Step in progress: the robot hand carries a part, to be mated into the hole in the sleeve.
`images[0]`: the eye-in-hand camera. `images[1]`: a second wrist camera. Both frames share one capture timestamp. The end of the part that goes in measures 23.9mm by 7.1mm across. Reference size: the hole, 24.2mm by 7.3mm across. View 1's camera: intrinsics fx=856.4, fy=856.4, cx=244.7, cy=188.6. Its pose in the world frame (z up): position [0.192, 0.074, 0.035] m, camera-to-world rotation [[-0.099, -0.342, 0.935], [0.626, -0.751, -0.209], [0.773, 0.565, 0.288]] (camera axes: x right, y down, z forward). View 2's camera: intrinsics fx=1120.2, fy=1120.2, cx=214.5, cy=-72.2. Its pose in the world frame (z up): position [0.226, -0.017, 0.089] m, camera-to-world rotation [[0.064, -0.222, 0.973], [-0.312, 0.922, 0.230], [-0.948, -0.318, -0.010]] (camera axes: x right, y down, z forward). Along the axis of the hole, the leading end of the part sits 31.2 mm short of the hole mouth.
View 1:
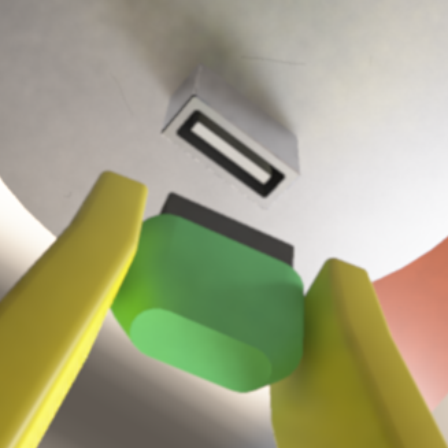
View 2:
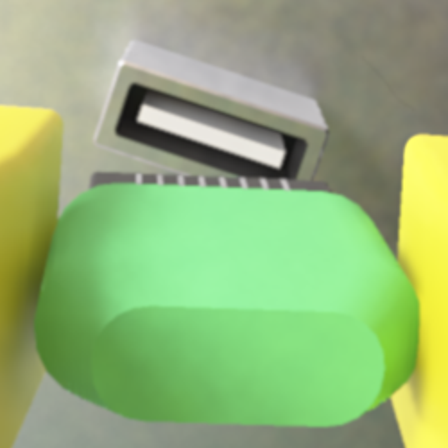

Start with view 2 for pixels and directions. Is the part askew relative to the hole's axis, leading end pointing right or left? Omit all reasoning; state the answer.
Left
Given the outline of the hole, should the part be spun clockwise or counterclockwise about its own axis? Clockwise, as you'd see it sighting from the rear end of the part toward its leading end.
Clockwise
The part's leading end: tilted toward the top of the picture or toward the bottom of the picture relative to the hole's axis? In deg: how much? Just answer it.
Up, 1°
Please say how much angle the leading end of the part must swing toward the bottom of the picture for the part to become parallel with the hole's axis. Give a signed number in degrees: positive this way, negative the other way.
1
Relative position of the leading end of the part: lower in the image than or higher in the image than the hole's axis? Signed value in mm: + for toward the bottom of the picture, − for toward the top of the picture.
0.0
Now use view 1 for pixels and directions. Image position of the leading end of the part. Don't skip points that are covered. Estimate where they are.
(225, 234)
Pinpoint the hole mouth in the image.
(231, 155)
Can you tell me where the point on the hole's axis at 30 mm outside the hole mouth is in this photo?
(225, 230)
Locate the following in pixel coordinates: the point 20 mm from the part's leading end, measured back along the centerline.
(212, 296)
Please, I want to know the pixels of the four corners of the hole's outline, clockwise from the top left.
(196, 107), (287, 176), (265, 199), (173, 133)
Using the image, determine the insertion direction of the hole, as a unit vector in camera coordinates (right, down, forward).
[0.02, -0.48, 0.88]
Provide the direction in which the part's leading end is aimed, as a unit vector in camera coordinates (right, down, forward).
[0.08, -0.43, 0.90]
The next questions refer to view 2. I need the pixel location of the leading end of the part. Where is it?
(208, 210)
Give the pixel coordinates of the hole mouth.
(211, 137)
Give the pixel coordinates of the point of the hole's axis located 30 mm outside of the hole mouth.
(208, 206)
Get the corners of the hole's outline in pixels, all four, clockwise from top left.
(130, 80), (309, 140), (291, 194), (112, 134)
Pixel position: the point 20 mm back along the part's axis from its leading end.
(223, 288)
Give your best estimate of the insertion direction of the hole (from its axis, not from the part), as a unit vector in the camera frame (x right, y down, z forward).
[0.00, -0.05, 1.00]
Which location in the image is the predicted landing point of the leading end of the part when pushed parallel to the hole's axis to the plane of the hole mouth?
(211, 137)
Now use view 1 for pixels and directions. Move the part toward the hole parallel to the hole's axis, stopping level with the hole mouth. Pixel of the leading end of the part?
(231, 154)
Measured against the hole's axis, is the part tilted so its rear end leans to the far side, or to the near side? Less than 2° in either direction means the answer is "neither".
Near side
